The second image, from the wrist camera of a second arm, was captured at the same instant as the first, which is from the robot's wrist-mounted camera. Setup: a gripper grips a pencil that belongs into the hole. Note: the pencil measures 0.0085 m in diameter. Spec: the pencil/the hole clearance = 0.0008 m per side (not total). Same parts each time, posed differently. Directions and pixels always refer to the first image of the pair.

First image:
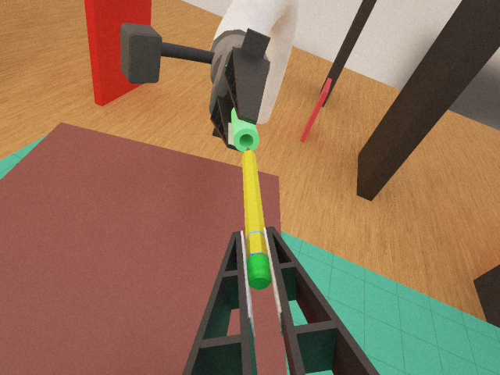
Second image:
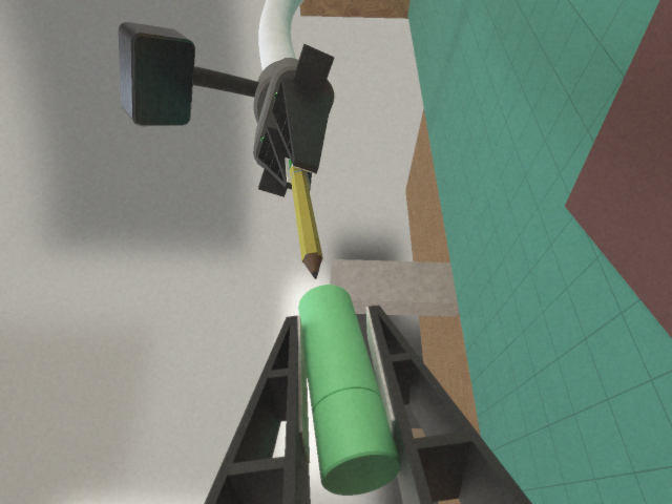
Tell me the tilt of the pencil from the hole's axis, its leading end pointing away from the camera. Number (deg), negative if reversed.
0
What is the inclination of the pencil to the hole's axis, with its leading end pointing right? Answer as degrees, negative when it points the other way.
2
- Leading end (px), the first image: (248, 147)
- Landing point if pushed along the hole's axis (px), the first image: (246, 138)

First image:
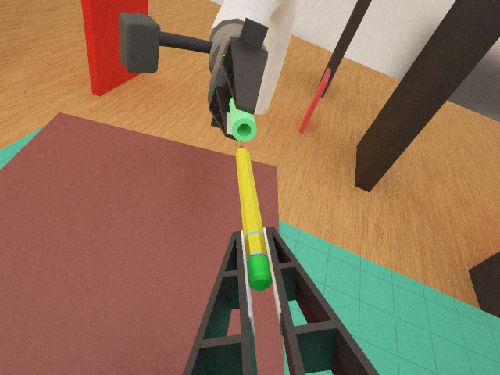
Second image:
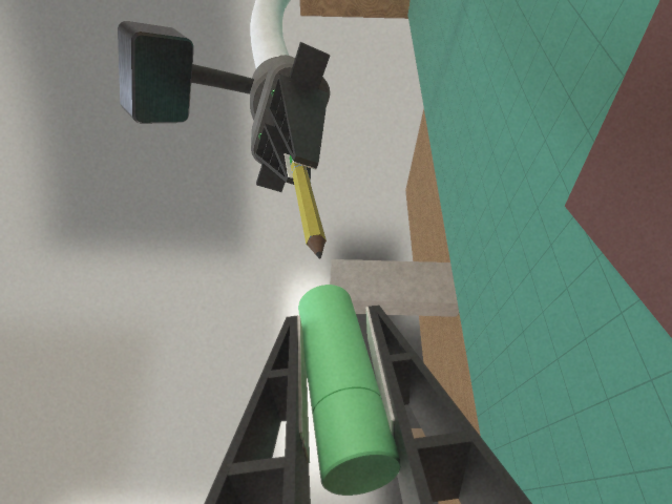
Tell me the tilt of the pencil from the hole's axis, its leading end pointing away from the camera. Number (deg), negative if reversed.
0
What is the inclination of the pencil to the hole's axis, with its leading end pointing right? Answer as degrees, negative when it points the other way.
0
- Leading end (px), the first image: (241, 145)
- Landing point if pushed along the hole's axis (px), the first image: (239, 131)

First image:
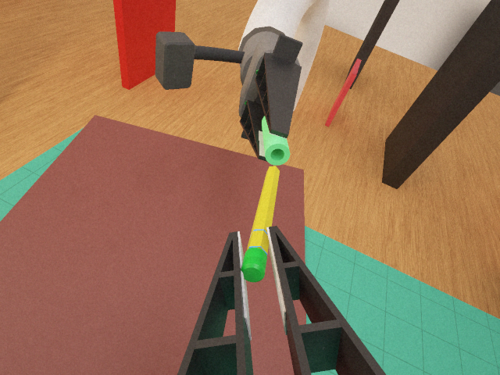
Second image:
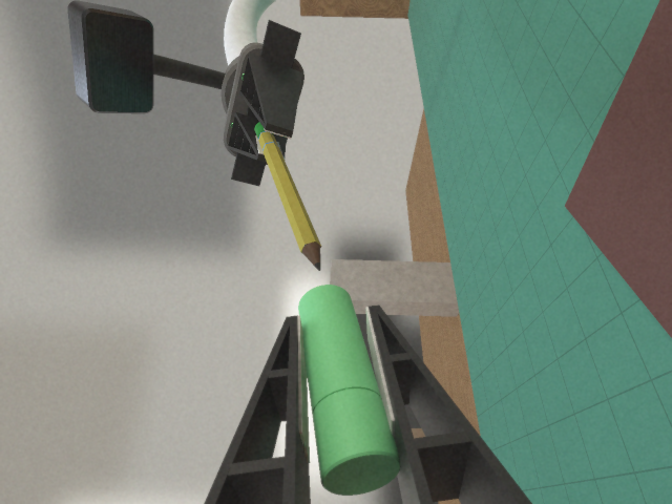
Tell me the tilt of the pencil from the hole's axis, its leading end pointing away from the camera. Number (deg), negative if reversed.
14
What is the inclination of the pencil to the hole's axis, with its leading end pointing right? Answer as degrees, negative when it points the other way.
7
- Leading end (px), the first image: (274, 165)
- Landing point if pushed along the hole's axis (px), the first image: (272, 154)

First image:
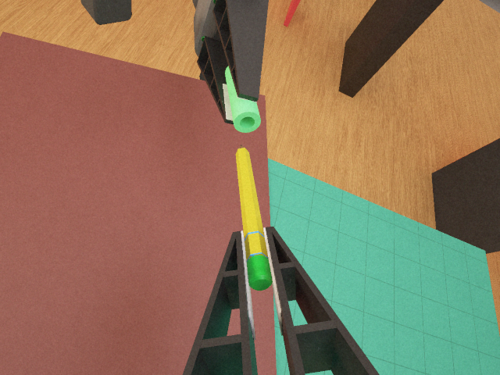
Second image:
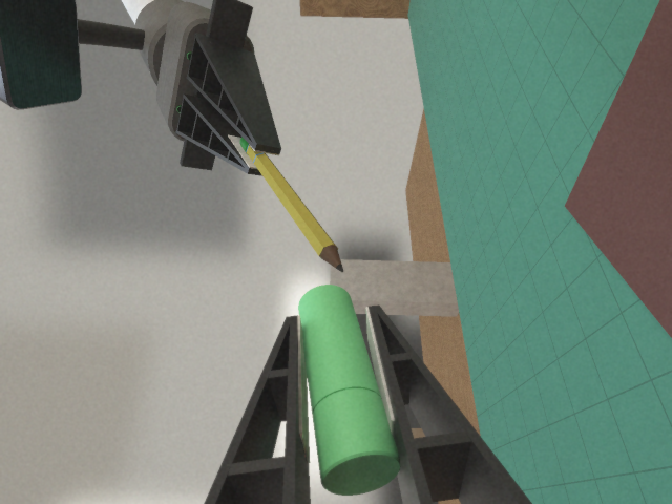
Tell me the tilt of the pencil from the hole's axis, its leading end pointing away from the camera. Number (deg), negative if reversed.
21
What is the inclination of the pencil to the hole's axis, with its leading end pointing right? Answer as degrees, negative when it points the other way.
1
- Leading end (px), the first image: (241, 145)
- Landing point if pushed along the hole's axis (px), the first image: (238, 131)
